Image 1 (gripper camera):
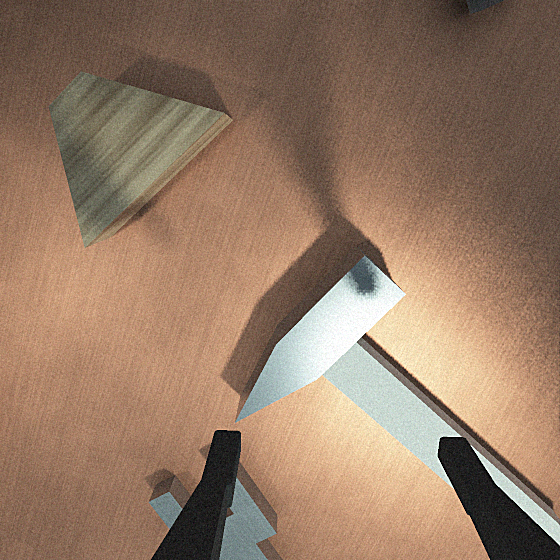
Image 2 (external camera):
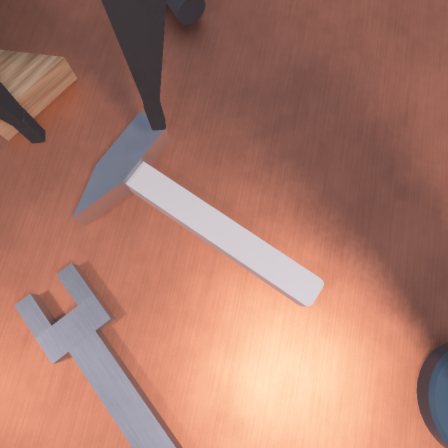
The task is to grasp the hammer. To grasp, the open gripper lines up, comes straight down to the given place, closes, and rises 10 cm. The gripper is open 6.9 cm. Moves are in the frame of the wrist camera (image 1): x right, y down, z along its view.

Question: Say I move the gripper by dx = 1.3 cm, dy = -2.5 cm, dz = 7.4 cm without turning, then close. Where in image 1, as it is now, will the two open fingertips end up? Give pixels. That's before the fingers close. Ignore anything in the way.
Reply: (279, 340) and (412, 343)

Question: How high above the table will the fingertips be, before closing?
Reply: 1.7 cm

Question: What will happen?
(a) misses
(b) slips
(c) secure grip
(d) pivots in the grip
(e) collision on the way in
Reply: e
